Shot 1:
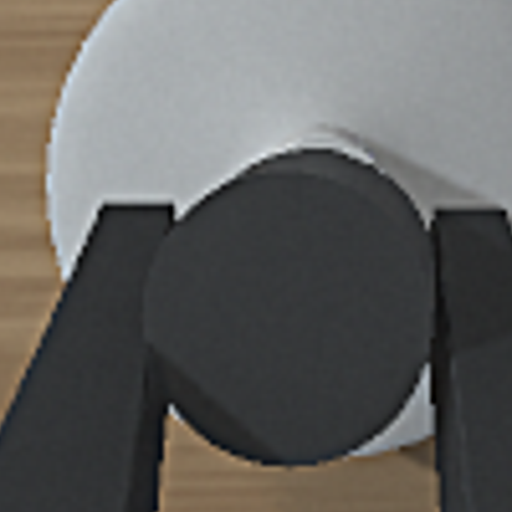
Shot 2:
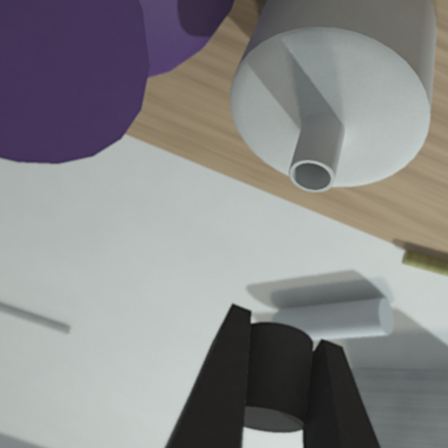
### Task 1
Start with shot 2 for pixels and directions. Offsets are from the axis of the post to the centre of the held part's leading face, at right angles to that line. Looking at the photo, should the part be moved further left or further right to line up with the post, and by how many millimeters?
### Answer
Further left, 0.8 mm
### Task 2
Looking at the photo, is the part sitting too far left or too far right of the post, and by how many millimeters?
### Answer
Too far right, 0.8 mm
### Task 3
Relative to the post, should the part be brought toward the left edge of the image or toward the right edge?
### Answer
It should be brought toward the left edge.
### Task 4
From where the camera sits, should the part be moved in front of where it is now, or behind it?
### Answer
in front
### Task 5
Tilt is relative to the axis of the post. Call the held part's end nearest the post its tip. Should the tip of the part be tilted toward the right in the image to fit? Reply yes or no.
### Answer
yes
